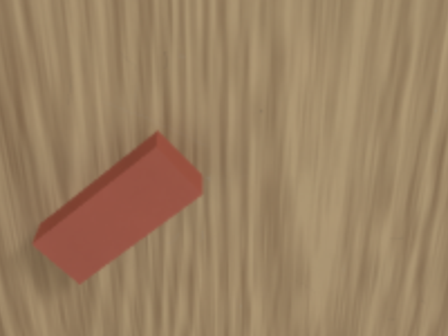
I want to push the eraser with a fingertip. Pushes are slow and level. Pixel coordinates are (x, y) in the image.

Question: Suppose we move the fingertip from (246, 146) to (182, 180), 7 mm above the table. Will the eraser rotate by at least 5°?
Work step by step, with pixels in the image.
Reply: In the image, it goes mostly left.
The center of mass is at (117, 209).
The push's line passes through the center of mass.
Pushing left, through the center of mass, slides it with almost no turn.
Answer: No
